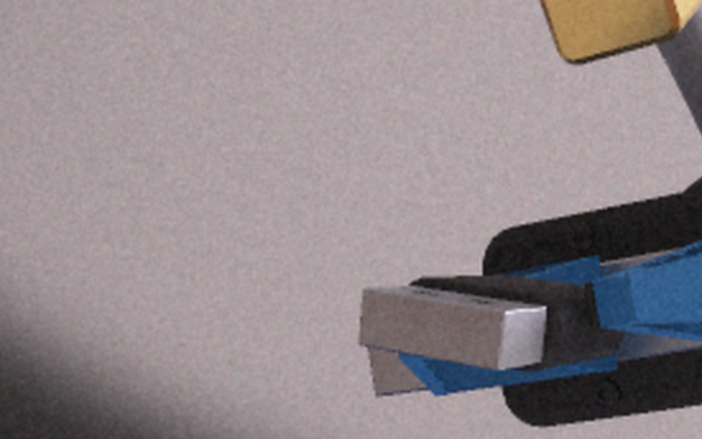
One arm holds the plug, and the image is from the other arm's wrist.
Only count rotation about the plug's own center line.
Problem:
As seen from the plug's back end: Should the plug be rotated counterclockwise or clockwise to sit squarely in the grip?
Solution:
Clockwise
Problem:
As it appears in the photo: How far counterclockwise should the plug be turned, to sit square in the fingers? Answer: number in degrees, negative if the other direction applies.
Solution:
+17
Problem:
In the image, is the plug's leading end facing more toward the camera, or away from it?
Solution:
Toward
